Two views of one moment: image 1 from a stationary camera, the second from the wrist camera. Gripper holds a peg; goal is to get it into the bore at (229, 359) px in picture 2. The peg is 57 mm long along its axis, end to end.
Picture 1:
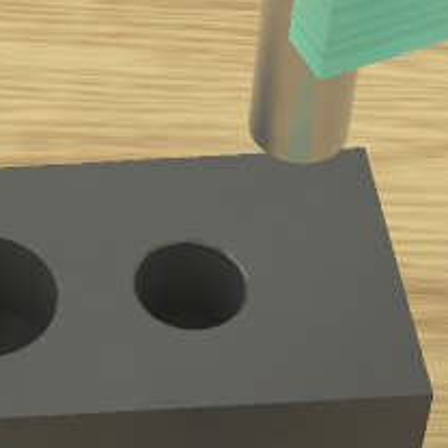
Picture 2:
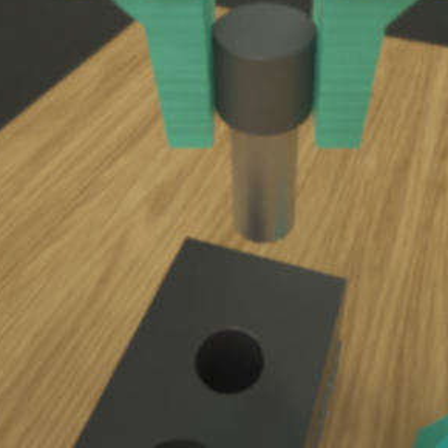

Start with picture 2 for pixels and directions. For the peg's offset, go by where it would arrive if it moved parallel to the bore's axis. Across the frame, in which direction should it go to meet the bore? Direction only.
left
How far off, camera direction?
11 mm too far from the camera.
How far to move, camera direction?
11 mm toward the camera.
